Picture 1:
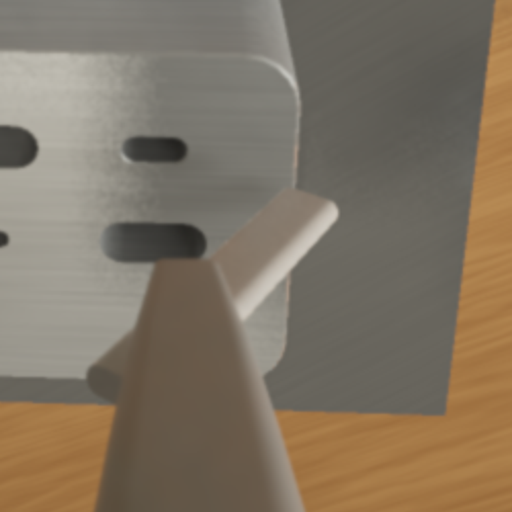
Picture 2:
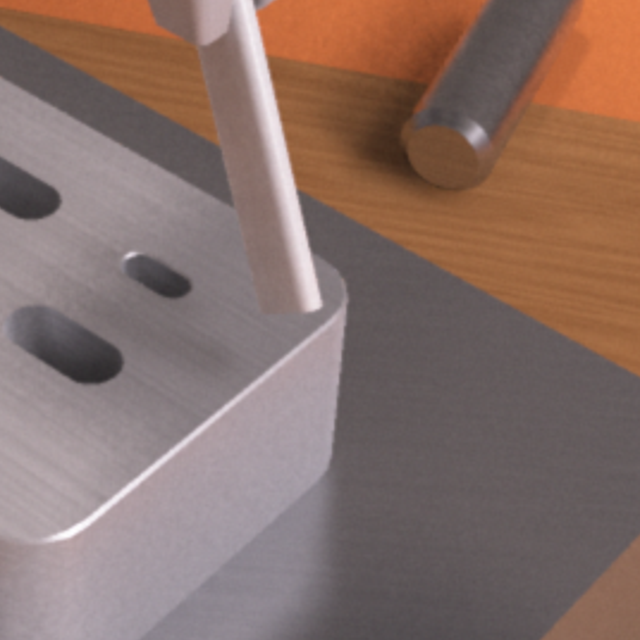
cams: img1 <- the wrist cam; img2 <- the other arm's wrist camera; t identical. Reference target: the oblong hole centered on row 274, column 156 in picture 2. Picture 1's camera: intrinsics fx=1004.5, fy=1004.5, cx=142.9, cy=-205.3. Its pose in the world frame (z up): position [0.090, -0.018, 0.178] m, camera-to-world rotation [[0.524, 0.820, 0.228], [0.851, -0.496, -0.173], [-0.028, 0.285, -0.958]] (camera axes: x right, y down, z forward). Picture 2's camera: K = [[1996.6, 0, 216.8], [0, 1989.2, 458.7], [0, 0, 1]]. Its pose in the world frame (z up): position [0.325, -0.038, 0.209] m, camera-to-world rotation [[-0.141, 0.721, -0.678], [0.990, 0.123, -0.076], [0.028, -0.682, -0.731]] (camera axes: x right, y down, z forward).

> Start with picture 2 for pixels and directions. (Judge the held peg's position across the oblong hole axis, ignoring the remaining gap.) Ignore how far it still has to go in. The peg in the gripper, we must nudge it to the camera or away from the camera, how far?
Away from the camera, 13.5 mm.
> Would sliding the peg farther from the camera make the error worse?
No
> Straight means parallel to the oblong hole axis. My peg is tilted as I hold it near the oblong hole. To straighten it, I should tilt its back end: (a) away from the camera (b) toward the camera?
b
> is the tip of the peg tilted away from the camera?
no
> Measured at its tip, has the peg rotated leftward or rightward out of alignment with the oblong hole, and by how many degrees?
Rightward, 15.6°
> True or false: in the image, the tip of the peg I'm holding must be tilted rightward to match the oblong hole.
False
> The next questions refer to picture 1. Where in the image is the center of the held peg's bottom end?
(308, 204)
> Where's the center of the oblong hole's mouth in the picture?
(154, 150)
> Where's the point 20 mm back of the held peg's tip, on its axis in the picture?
(238, 274)
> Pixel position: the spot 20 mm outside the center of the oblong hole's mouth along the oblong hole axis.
(151, 258)
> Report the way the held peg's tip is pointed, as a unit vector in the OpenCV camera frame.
[0.53, -0.04, 0.85]
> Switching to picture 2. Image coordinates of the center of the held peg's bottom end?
(290, 308)
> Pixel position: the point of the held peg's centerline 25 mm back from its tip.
(235, 71)
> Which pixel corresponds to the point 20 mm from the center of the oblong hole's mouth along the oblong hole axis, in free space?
(157, 130)
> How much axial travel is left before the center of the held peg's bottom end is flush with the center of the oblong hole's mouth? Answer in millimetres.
8.1 mm
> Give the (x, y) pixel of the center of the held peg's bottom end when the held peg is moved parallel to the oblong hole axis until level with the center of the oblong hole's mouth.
(286, 364)
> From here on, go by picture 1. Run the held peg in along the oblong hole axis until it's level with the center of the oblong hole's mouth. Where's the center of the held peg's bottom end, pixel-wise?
(301, 164)
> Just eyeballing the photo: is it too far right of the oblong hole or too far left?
It's too far right.
